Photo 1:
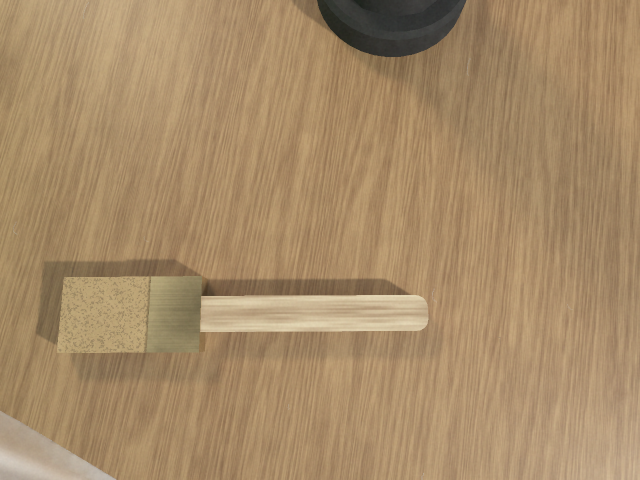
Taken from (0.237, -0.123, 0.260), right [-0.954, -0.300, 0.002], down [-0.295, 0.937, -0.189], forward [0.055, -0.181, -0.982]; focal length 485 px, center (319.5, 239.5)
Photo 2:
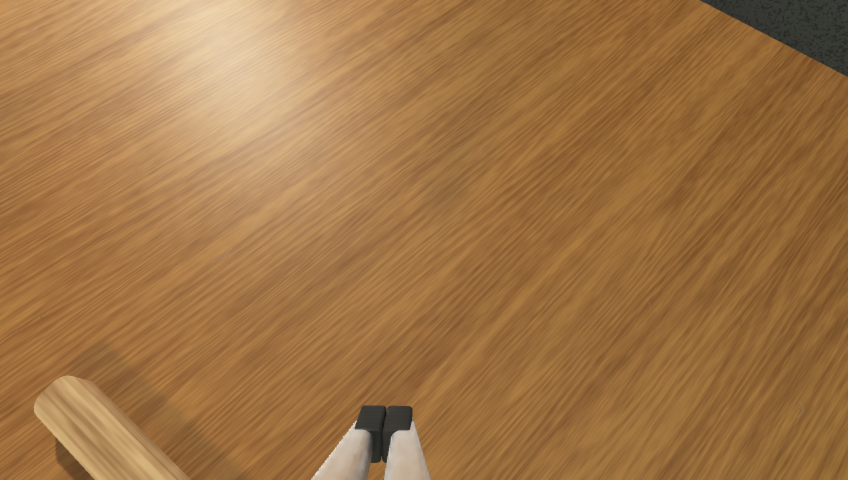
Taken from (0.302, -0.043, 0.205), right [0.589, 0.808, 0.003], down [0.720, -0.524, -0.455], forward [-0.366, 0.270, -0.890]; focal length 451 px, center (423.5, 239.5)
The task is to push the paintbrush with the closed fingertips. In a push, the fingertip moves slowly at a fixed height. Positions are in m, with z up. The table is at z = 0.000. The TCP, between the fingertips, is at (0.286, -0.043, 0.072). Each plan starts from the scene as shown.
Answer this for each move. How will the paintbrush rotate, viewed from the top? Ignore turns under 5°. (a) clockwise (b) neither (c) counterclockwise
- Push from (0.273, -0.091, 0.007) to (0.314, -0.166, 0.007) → c
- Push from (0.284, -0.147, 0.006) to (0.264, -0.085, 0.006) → a
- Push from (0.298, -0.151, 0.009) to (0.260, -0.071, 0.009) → a
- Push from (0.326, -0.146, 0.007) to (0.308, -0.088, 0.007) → c
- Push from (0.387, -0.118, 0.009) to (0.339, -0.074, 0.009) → c
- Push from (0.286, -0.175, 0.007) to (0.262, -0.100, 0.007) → a
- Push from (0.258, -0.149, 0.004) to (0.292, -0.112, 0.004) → a
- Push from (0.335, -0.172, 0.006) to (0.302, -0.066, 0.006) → c
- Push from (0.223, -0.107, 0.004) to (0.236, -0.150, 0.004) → c
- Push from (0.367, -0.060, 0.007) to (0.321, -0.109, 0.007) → a
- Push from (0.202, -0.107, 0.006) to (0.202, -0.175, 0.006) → c
